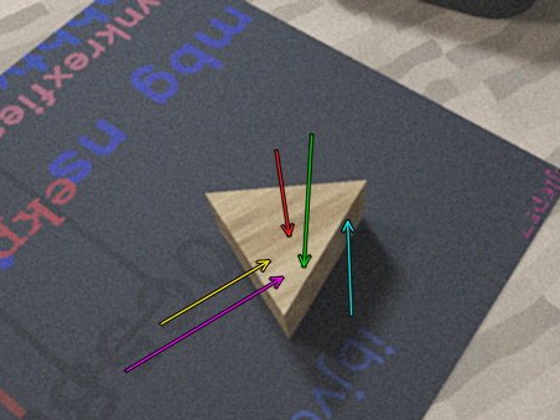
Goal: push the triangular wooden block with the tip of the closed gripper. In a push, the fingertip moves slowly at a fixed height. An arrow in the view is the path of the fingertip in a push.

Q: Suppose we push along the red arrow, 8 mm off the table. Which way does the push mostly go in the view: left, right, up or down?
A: down

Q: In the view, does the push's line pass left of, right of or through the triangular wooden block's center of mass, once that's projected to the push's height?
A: Through it

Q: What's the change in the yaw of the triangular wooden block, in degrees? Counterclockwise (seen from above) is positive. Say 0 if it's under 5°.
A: 0
